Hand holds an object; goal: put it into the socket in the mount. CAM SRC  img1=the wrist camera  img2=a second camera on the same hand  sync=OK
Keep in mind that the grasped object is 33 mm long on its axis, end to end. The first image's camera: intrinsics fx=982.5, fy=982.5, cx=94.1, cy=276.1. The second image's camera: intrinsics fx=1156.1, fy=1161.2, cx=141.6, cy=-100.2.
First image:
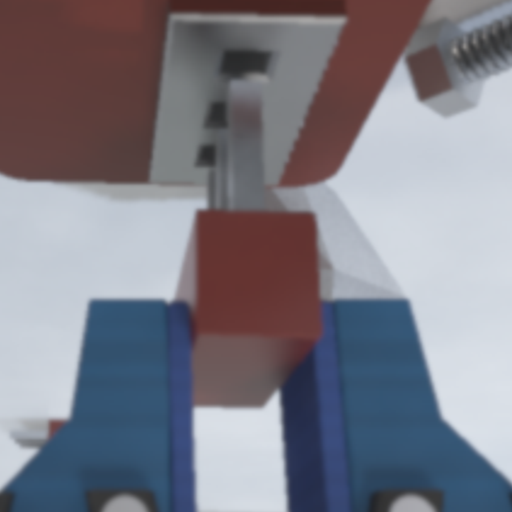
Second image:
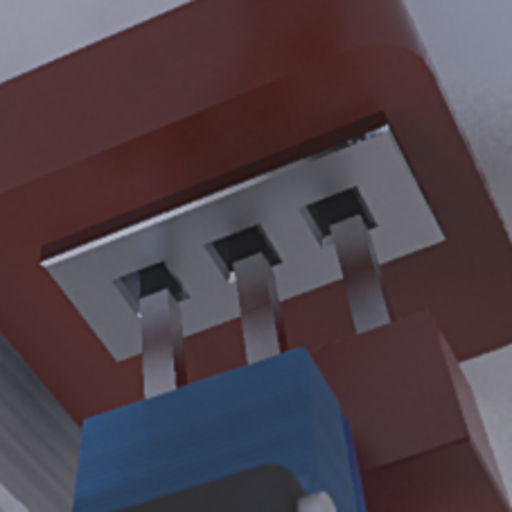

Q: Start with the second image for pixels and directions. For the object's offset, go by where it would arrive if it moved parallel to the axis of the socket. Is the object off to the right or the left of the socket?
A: It's off to the right.

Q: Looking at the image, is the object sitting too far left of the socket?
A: No
